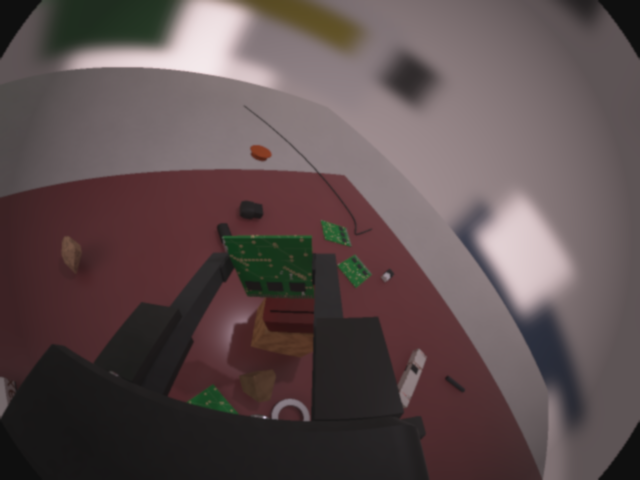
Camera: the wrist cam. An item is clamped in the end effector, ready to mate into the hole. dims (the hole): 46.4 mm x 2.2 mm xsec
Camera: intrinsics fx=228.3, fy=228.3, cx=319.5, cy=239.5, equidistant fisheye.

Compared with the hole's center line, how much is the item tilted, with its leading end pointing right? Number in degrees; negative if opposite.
0.0
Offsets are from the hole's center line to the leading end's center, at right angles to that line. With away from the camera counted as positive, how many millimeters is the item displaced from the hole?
-1.5 mm
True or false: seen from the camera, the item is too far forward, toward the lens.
True
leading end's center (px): [280, 297]
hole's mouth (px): [298, 312]
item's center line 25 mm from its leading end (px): [274, 274]
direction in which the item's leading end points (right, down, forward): [0.00, 0.72, 0.70]
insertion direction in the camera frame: [0.00, 0.72, 0.70]
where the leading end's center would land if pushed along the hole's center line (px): [285, 316]
